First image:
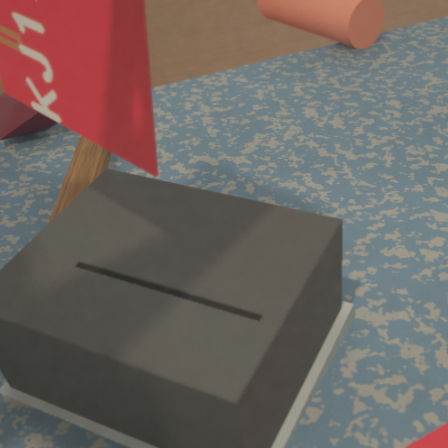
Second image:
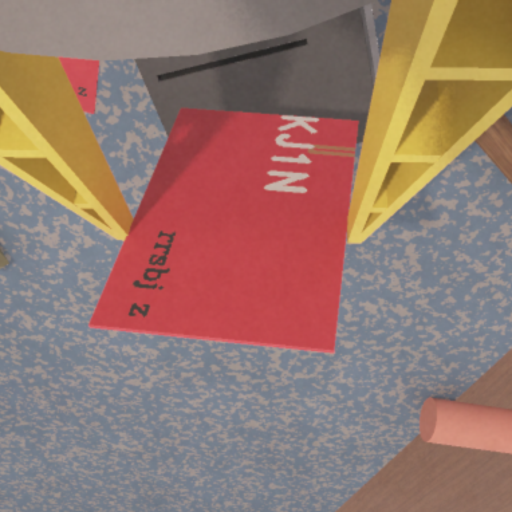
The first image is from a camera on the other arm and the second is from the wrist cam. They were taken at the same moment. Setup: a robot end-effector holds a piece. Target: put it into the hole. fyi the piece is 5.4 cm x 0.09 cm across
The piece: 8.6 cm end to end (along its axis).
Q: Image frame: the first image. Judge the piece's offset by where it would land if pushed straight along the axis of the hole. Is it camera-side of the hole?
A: No.
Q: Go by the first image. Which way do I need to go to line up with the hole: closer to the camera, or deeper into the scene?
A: Closer to the camera.
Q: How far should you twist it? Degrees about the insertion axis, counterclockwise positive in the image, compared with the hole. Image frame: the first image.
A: +15
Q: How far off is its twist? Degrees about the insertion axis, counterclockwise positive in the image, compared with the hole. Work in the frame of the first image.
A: -15
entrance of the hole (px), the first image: (162, 288)
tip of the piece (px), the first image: (74, 130)
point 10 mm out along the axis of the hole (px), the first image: (155, 259)
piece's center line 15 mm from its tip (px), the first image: (63, 66)
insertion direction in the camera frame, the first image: [0.10, 0.72, 0.68]
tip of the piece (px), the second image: (268, 115)
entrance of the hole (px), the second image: (230, 60)
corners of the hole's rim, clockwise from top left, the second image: (157, 75), (305, 39), (306, 45), (159, 81)
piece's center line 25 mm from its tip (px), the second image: (255, 166)
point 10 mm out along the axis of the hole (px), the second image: (226, 73)
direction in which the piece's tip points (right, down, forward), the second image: [0.13, -0.77, 0.63]
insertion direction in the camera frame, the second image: [0.06, -0.71, 0.71]
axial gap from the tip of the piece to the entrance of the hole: 0.041 m
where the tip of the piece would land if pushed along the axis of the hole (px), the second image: (278, 59)
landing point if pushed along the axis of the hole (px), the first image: (117, 264)
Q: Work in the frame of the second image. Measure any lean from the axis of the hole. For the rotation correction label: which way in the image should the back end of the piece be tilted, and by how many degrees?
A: Right, 2°
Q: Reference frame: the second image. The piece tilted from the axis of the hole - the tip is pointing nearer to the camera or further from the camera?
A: nearer
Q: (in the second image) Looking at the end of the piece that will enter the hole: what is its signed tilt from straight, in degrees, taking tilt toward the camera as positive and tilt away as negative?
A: 7°
